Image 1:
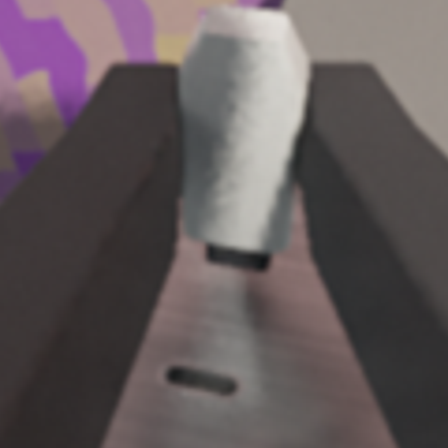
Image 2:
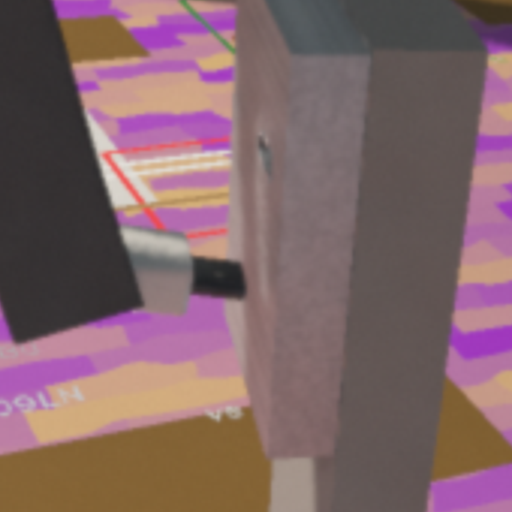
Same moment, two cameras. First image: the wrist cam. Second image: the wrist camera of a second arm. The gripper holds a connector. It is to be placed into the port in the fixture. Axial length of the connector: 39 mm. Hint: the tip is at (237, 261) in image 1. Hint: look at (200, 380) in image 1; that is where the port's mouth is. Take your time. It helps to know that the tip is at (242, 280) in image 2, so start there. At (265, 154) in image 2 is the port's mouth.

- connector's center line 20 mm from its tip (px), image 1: (241, 153)
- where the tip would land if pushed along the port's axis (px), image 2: (259, 280)
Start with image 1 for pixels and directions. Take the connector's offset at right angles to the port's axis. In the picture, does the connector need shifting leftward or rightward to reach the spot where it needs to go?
It needs shifting leftward.
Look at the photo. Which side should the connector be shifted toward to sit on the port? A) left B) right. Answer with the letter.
A
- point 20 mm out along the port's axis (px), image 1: (195, 251)
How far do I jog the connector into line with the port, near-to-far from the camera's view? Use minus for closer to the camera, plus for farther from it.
-16.1 mm
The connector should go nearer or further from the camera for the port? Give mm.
Nearer, 16.1 mm.
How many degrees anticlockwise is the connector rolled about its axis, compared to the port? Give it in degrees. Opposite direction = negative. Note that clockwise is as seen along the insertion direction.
5
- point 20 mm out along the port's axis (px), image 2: (92, 156)
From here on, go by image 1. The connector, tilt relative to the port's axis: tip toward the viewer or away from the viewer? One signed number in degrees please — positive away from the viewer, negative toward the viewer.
9
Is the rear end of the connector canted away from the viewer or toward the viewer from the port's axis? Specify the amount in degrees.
9° toward
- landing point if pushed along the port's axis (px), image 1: (238, 273)
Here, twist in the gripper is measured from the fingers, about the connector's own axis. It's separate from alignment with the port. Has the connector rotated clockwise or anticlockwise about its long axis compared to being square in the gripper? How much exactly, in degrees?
11° clockwise
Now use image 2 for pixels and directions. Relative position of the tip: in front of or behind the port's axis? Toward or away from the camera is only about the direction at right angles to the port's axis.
behind
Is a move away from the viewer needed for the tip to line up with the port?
no
